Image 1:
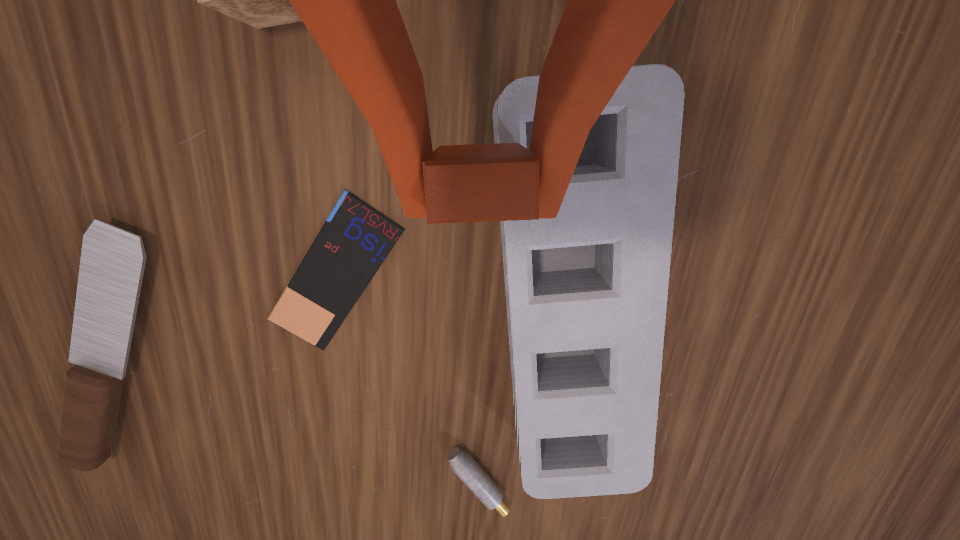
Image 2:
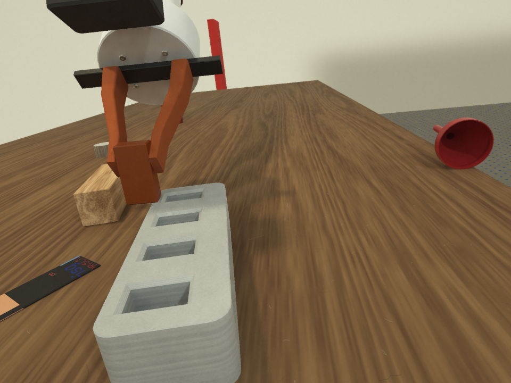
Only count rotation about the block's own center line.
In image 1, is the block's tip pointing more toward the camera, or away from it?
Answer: Away

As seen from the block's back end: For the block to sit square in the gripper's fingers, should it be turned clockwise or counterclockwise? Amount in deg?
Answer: 2° clockwise

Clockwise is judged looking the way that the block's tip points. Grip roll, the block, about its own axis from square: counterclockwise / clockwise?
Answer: Counterclockwise

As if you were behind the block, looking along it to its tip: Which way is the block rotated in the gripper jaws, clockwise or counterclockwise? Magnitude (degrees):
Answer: 2° counterclockwise
